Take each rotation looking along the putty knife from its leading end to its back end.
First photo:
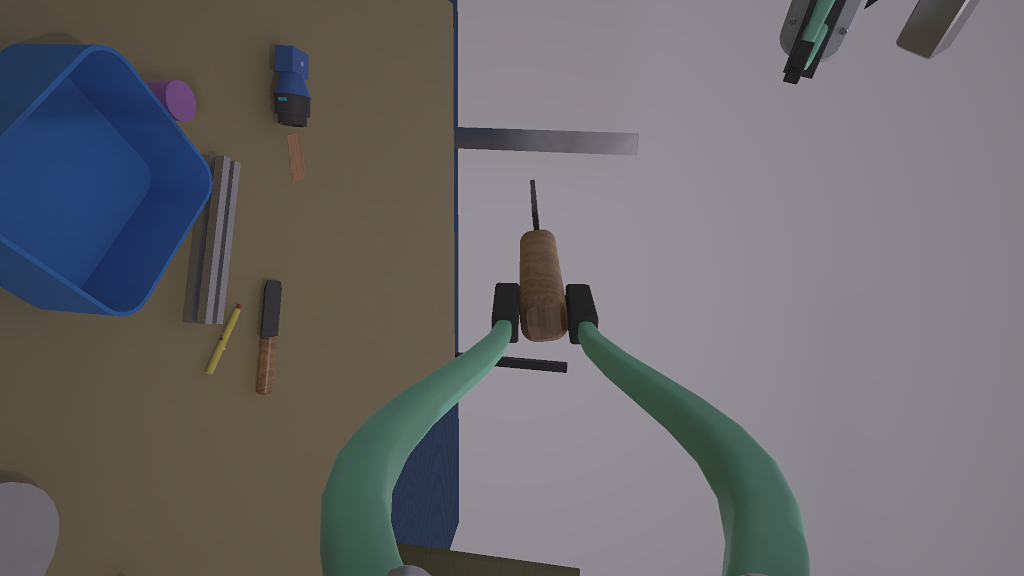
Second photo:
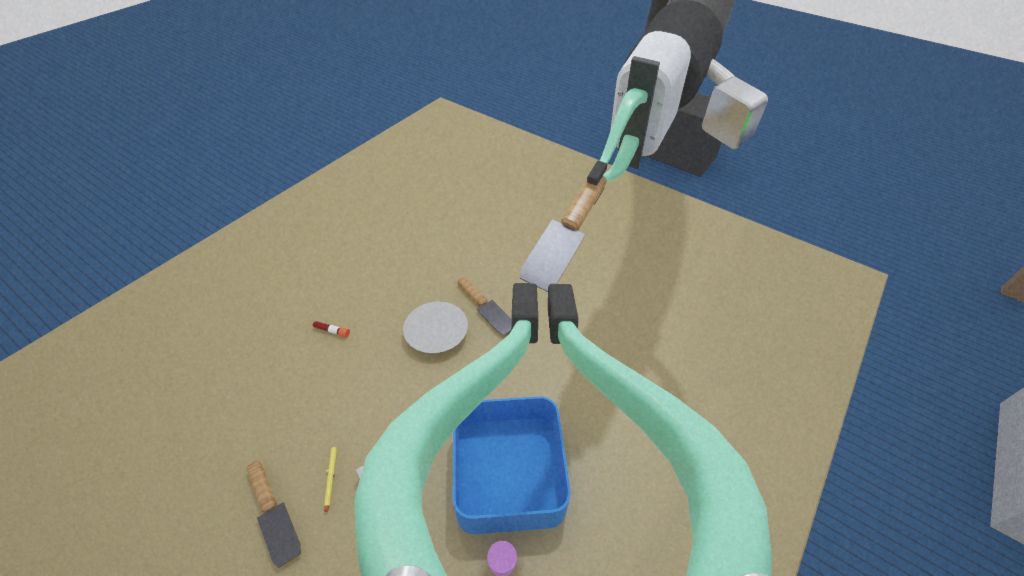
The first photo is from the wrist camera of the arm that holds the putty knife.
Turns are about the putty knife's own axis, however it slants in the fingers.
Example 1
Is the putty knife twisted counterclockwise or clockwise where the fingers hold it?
Clockwise
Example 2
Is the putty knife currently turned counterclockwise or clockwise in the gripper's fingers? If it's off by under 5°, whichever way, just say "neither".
Clockwise
